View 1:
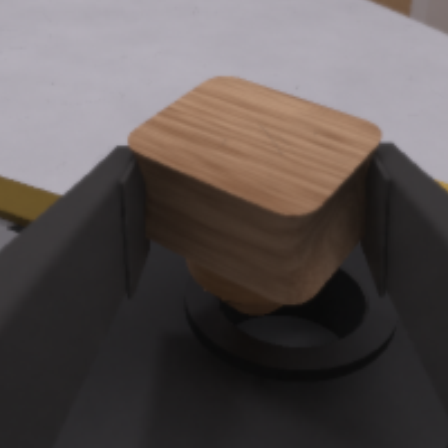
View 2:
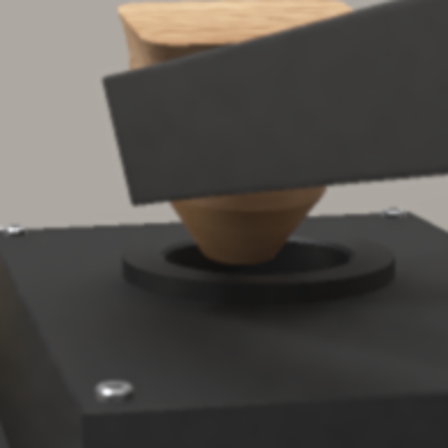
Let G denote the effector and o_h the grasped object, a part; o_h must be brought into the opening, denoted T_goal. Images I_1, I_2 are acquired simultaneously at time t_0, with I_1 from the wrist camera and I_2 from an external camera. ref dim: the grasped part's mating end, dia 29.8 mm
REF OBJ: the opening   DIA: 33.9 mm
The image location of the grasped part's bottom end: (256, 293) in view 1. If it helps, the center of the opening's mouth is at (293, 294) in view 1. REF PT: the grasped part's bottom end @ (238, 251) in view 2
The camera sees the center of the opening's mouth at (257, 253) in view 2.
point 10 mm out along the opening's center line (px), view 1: (297, 259)
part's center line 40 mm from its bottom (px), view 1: (255, 146)
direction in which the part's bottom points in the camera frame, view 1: [0.03, 0.86, 0.52]
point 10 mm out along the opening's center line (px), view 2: (256, 200)
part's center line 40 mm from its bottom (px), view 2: (246, 33)
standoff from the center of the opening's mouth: 0.002 m
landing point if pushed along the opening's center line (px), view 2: (238, 263)
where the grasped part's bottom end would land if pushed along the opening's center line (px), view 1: (255, 301)

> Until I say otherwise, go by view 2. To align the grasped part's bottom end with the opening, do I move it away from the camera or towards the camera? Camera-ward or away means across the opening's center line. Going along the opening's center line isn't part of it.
away

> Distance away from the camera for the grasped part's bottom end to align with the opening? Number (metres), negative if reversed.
0.008

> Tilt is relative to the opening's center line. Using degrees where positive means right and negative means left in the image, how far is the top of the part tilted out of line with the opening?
2.4°

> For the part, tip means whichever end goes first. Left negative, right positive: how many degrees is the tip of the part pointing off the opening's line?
-2.4°

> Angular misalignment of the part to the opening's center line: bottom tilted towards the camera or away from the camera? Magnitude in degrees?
away, 8.3°

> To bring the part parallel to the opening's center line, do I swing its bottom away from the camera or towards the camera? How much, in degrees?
towards, 8.3°

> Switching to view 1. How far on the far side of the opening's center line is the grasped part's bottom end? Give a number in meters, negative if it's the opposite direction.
-0.004

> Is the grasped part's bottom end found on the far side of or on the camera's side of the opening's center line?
camera's side

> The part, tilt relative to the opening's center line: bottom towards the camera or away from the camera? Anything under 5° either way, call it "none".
away

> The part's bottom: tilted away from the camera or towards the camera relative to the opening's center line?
away
